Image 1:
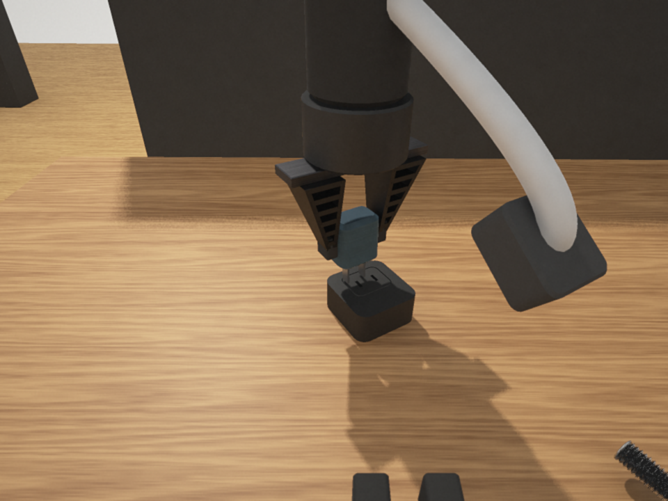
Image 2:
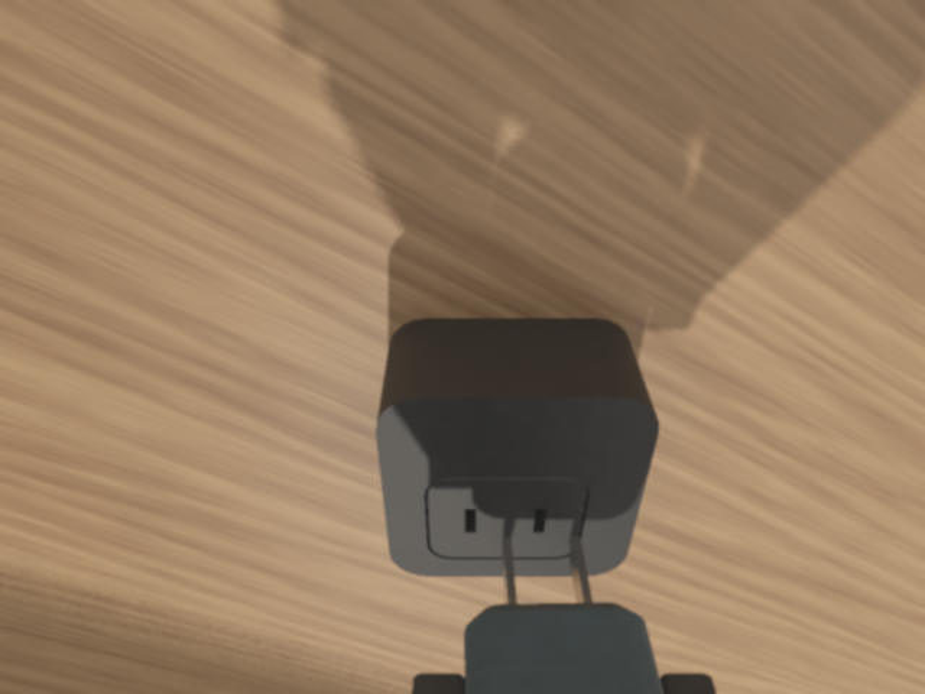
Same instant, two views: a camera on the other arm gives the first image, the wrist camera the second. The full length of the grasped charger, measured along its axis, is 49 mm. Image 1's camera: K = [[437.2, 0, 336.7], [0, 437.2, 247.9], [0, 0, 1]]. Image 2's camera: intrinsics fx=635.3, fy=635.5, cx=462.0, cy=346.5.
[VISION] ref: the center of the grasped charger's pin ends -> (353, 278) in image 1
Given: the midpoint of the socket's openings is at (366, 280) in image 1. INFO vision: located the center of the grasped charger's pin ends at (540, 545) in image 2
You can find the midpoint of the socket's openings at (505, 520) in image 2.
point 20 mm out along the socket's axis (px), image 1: (367, 256)
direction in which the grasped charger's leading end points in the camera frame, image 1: [0.02, 0.83, 0.56]
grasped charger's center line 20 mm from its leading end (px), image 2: (554, 652)
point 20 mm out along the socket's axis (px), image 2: (511, 624)
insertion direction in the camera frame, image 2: [0.00, -0.60, 0.80]
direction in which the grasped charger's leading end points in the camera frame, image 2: [-0.02, -0.62, 0.78]
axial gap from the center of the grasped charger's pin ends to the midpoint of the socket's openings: 1 mm
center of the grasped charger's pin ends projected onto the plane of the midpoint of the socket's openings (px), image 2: (539, 539)
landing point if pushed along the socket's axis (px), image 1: (353, 279)
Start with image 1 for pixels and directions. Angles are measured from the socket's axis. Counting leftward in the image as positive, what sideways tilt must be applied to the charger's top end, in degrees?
-2°
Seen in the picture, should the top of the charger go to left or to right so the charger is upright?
right
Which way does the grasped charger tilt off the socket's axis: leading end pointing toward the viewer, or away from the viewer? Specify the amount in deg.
toward, 1°
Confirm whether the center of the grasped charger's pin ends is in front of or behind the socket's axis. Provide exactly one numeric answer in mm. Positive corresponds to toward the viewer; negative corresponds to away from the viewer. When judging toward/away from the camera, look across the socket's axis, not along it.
-1
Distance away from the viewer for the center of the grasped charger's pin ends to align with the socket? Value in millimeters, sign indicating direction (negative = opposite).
-1
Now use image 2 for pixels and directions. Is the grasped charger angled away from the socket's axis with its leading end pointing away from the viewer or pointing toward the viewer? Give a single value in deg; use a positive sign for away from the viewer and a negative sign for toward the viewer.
-2
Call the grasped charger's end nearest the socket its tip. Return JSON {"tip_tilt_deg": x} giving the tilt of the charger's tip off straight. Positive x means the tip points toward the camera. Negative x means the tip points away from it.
{"tip_tilt_deg": 2}
